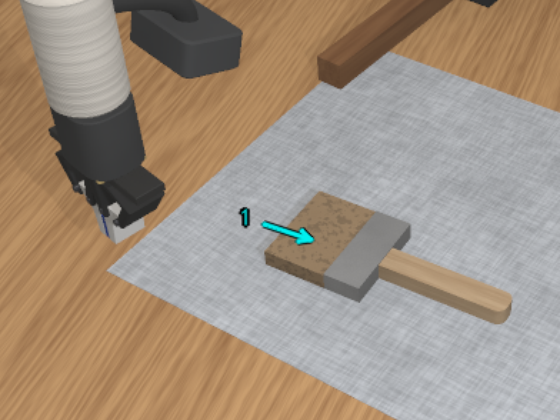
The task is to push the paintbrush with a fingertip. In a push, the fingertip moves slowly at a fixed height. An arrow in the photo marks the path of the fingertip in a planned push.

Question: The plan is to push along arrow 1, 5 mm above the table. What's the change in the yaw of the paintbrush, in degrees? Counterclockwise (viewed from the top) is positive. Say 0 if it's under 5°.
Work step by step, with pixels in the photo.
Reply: The push goes from (264, 224) to (310, 239).
In the photo, it goes mostly right.
The center of mass is at (371, 256).
The push's line passes through the center of mass.
Pushing right, through the center of mass, slides it with almost no turn.
Answer: 0
